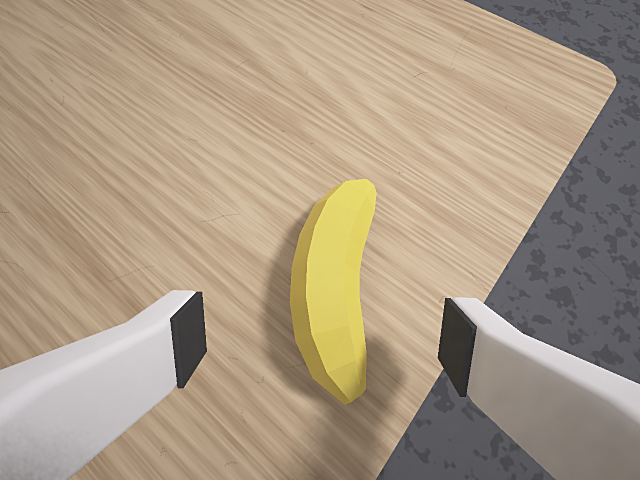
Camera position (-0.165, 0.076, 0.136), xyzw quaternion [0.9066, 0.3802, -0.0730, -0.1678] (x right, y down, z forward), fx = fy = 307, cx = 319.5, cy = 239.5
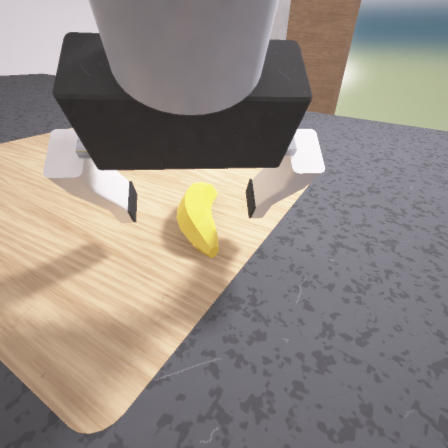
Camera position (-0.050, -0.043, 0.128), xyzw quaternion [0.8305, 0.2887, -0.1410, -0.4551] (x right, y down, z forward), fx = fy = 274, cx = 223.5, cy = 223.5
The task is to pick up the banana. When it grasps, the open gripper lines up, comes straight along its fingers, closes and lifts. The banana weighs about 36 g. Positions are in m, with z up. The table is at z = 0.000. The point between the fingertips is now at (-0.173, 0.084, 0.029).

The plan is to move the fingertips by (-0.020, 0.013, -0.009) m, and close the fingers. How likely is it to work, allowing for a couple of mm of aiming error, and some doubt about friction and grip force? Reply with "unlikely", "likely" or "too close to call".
too close to call

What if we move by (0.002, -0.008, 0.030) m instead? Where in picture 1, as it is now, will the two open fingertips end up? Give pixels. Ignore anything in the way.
(137, 338) and (470, 347)

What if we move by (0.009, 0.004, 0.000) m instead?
(232, 332) and (471, 339)

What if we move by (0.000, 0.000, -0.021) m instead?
(223, 327) and (421, 333)
